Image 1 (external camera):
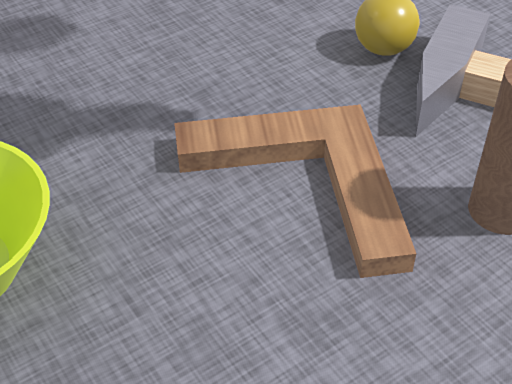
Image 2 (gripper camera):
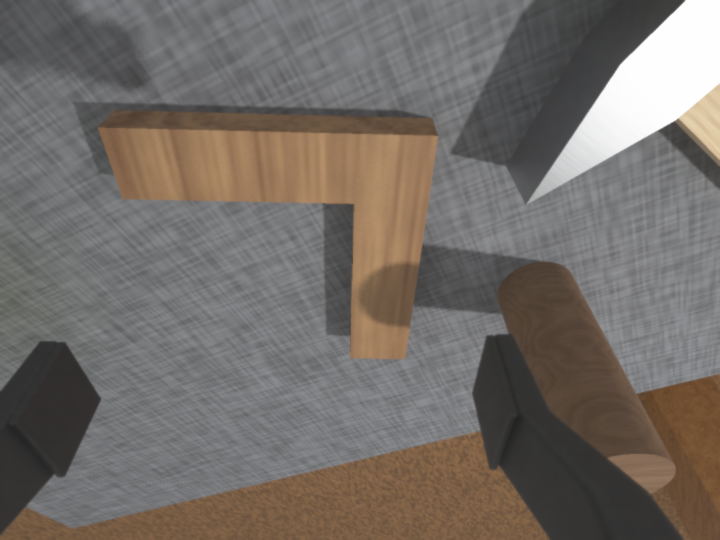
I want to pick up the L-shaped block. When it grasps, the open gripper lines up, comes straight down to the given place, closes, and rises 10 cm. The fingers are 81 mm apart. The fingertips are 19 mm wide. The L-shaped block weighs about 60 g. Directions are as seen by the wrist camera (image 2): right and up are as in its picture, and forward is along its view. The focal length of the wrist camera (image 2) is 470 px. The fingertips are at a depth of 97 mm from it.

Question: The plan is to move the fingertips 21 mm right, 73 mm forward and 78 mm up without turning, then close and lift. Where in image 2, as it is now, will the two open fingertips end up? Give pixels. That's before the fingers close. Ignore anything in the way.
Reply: (262, 112) and (486, 109)

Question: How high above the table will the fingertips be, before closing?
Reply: 8 mm

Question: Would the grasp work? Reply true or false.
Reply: false

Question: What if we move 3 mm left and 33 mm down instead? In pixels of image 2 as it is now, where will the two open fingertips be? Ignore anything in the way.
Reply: (70, 533) and (463, 526)

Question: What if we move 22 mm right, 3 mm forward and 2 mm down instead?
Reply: (195, 375) and (575, 369)

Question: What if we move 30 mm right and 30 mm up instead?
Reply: (232, 225) and (625, 219)

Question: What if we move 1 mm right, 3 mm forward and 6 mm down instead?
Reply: (99, 398) and (479, 392)

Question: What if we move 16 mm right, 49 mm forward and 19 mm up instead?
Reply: (229, 275) and (490, 271)

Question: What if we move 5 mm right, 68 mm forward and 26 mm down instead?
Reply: (212, 402) and (443, 398)

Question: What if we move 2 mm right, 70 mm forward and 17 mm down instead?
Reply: (207, 375) and (435, 372)
